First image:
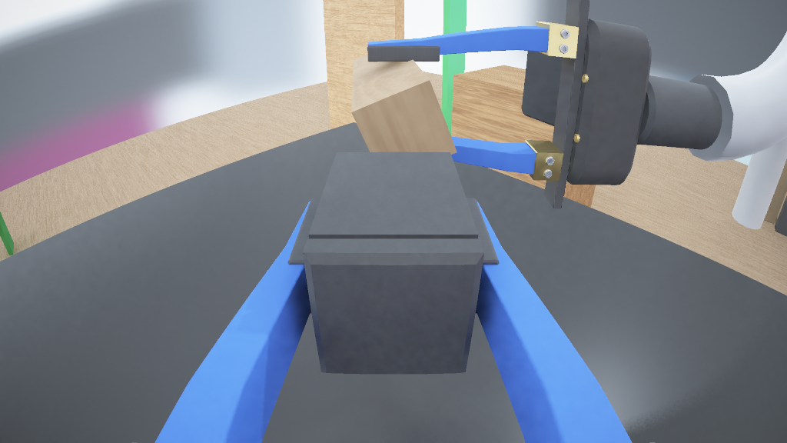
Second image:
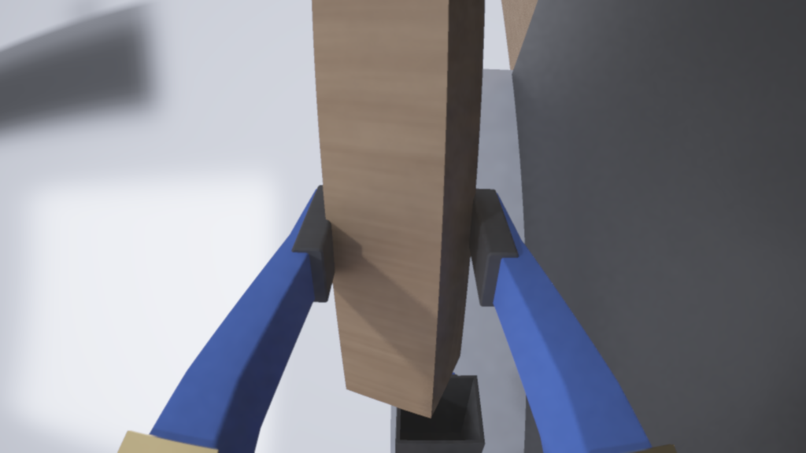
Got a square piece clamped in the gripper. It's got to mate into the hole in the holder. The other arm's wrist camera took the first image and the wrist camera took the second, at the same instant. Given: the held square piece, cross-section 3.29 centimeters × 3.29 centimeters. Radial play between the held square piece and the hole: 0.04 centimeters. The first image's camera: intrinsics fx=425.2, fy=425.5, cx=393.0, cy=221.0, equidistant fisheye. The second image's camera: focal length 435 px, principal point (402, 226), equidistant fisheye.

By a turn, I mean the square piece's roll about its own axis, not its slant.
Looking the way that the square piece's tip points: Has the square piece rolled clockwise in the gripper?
yes
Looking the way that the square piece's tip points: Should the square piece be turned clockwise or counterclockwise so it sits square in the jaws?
counterclockwise
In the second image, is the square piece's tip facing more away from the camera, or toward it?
away
